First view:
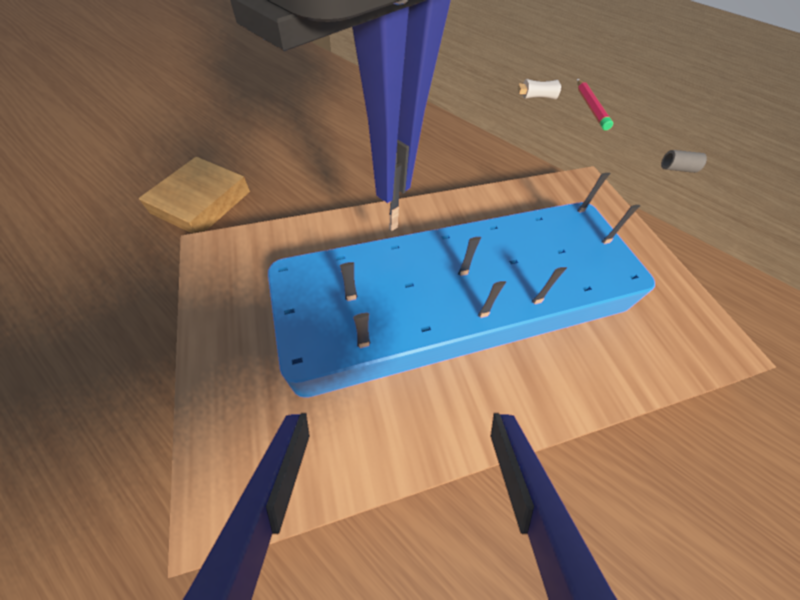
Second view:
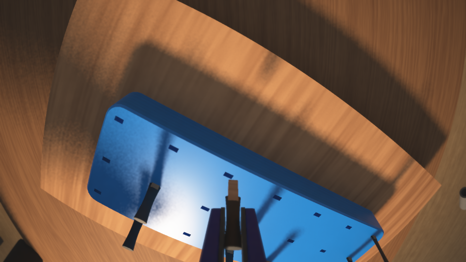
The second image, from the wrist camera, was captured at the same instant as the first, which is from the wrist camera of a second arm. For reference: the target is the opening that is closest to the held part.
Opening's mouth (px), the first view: (394, 247)
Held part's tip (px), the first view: (393, 228)
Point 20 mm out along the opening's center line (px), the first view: (396, 220)
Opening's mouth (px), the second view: (228, 175)
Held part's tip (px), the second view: (233, 181)
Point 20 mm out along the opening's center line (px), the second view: (227, 202)
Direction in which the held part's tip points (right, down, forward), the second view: [0.00, -0.41, 0.91]
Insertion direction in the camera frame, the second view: [0.00, -0.41, 0.91]
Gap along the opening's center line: 10.3 mm
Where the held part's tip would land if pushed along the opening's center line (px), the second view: (233, 169)
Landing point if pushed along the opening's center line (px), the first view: (392, 241)
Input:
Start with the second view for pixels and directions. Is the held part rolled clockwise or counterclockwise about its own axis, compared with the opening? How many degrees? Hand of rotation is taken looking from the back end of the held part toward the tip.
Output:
Can't tell exactly from this view: probably between 2 degrees clockwise and 32 degrees counterclockwise. A closer look or another angle would help.
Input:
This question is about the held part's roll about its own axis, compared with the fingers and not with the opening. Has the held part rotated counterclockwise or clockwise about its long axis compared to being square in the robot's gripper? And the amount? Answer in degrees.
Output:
Hard to tell from this view: somewhere between 14 degrees clockwise and 20 degrees counterclockwise. A closer look or another angle would help.
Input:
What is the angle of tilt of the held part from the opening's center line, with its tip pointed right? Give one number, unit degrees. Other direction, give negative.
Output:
0
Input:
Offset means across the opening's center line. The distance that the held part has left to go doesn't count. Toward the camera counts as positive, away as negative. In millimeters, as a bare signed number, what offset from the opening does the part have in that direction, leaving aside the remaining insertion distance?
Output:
3.9
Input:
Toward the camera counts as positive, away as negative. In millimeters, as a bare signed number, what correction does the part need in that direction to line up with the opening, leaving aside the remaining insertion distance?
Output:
-3.9
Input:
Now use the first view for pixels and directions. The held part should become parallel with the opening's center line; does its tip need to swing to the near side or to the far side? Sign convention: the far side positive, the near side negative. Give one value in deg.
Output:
0
